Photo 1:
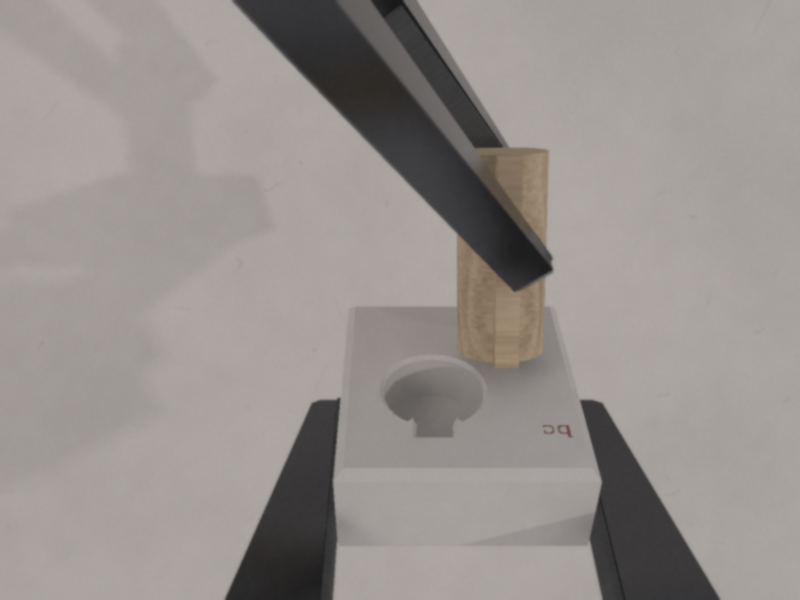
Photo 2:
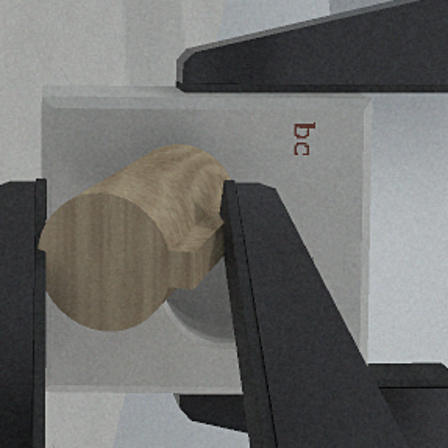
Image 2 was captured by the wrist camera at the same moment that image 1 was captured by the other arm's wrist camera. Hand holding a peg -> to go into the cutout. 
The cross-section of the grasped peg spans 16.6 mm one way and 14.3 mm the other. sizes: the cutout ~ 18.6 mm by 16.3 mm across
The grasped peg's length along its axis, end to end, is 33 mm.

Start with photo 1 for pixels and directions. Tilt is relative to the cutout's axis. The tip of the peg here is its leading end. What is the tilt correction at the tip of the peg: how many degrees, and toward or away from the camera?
20° away from the camera
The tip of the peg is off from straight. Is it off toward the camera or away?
toward
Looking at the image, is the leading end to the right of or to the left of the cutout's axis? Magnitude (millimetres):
10.5 mm right
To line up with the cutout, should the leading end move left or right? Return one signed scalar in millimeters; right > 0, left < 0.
-10.5
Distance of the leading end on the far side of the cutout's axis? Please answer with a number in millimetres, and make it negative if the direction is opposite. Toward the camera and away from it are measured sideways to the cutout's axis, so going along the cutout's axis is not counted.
7.7
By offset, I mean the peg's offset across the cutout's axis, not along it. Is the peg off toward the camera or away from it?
away
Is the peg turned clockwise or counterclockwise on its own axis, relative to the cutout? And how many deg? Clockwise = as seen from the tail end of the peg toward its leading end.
0°
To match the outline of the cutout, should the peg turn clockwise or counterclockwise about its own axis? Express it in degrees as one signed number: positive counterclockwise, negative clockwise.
0
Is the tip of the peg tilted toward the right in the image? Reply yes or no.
yes
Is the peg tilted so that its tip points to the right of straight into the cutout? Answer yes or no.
yes
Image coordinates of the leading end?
[499, 348]
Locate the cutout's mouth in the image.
[433, 388]
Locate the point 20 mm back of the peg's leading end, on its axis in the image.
[501, 230]
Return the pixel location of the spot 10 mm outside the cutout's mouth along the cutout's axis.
[434, 340]
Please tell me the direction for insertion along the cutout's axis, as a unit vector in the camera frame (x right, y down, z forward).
[0.00, 0.81, 0.58]
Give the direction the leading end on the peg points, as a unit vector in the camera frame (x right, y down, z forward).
[0.02, 0.96, 0.26]
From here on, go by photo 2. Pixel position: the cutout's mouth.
[227, 282]
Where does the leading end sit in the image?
[180, 200]
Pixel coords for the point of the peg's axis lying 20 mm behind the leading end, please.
[137, 235]
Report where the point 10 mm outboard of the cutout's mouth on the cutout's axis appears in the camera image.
[239, 303]
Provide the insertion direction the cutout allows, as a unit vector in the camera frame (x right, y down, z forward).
[0.02, -0.05, 1.00]
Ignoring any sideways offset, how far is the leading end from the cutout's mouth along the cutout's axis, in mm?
3.2 mm
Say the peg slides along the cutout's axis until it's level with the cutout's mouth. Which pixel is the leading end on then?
[178, 195]
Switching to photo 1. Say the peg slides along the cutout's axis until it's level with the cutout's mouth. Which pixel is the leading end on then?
[498, 363]
